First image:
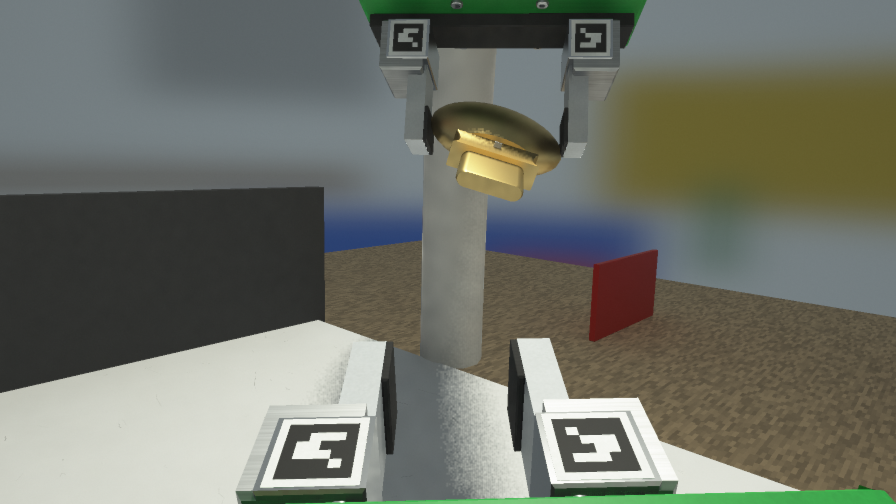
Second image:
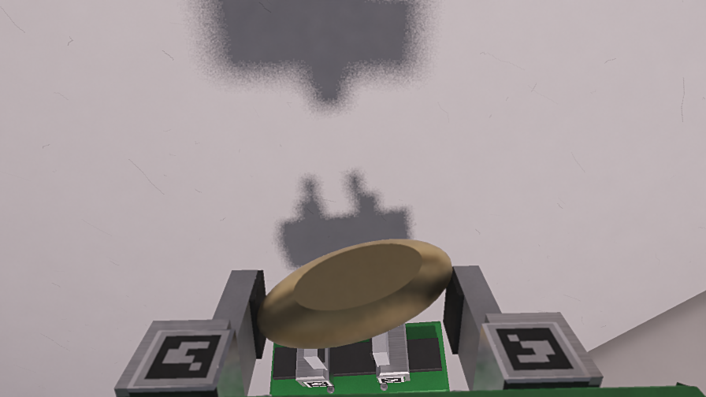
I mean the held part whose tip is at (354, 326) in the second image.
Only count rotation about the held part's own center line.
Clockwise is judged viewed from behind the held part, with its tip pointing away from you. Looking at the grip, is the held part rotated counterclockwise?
Yes

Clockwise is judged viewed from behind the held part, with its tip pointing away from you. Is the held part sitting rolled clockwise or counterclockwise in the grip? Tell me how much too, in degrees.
Counterclockwise, 17°

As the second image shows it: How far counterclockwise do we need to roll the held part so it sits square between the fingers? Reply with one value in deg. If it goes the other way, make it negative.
-17
